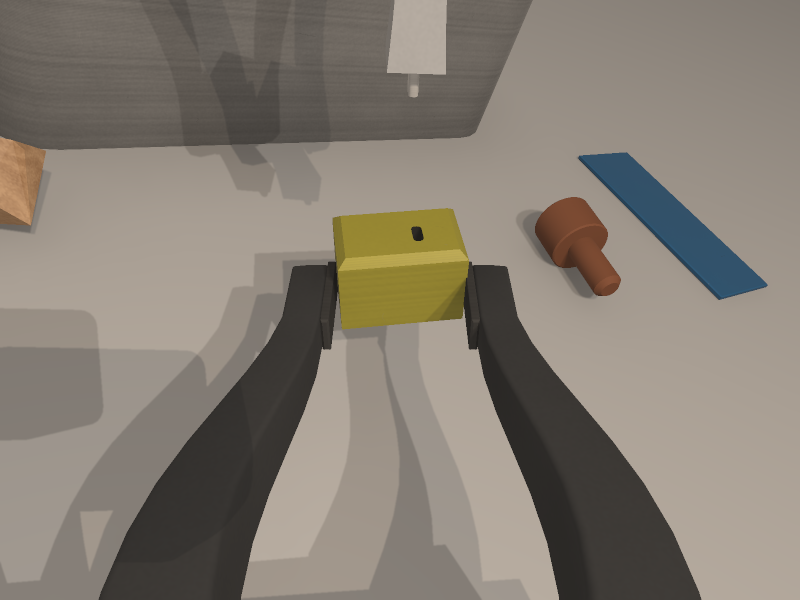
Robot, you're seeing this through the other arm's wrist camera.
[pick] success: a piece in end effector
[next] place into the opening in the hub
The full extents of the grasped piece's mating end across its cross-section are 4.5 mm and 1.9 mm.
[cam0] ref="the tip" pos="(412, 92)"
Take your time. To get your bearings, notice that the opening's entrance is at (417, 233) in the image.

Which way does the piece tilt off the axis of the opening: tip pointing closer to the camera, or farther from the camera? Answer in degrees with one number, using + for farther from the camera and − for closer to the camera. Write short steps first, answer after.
If it were straight, the piece would be seen about 62° from end-on
It's seen about 67° from end-on
Its tail end leans 67 - 62 = 5° farther from the camera, so its tip points closer to the camera
=> -5

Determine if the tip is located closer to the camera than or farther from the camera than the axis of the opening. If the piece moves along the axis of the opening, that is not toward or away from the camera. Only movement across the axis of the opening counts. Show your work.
Tip at (412, 92), opening at (417, 233)
Gap along the axis ≈ 25.8 mm
Pushed straight in, it lands at (409, 201)
Its miss has a component of 31.5 px farther from the camera
Scale that way ≈ 2.92 px/mm
Offset = 31.5 / 2.92 = 10.8 mm
=> Farther

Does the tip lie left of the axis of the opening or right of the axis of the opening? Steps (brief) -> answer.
Tip at (412, 92), opening at (417, 233)
Gap along the axis ≈ 25.8 mm
Pushed straight in, it lands at (409, 201)
Its miss has a component of 9.2 px left
Scale that way ≈ 4.7 px/mm
Offset = 9.2 / 4.7 = 2.0 mm
=> Left

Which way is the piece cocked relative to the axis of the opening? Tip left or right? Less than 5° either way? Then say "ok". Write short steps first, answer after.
Tip at (412, 92)
10 mm back along its center line: (415, 39)
If it were straight, that would be at (414, 41)
The difference has a component of 1.7 px right
At about 5.52 px/mm, that's 1.7 / 5.52 = 0.3 mm
Its tail end leans asin(0.3 / 10) = 2° that way, so its tip points left
=> ok

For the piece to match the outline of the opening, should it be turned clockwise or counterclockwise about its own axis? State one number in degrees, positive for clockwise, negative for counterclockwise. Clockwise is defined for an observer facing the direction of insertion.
-6
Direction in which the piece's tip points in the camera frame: [-0.05, 0.76, 0.65]
